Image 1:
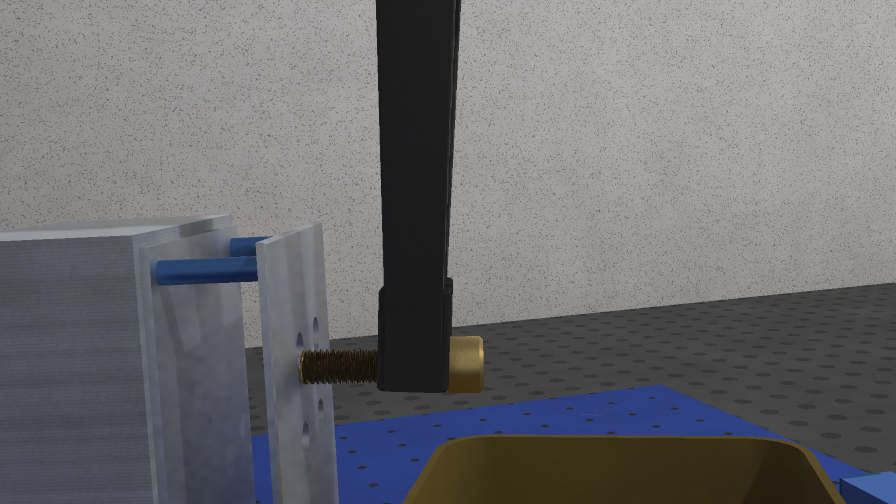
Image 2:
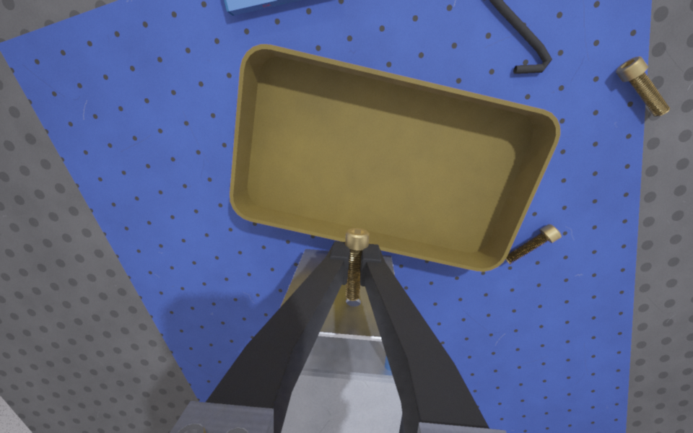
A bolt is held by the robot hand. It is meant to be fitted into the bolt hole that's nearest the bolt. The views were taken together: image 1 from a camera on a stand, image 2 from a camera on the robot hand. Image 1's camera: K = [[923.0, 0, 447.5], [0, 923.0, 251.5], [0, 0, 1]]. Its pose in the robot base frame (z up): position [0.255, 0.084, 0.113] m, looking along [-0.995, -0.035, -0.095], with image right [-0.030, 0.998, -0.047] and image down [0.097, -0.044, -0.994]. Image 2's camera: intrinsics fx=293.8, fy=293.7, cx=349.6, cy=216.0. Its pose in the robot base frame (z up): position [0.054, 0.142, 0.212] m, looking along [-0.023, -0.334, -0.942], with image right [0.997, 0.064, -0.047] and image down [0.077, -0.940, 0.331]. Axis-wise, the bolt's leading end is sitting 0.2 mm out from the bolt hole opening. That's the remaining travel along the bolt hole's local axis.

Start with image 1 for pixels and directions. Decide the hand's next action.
Move the bolt 4 mm toward the top of the picture and 2 mm nearer to the camera. Then slide it straight in.
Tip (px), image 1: [303, 367]
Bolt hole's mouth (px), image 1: [300, 350]
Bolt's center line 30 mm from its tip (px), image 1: [438, 365]
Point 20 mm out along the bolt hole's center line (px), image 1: [390, 347]
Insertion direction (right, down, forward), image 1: [-1.00, 0.04, 0.03]
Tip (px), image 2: [352, 297]
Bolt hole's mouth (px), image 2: [353, 301]
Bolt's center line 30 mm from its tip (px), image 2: [356, 248]
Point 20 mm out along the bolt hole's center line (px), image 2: [356, 270]
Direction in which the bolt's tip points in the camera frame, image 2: [-0.07, 0.95, 0.31]
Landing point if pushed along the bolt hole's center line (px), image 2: [352, 297]
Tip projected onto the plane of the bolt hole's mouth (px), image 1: [301, 367]

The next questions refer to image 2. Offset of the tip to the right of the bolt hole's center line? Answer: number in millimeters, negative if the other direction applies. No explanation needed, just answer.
-1

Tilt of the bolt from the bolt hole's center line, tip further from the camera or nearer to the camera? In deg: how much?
Nearer, 1°

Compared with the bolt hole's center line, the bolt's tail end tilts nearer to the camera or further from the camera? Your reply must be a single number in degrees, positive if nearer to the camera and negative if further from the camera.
-1

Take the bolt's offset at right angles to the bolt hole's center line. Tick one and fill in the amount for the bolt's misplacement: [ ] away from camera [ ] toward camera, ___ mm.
Away from camera, 4 mm

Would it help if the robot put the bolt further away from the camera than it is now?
No
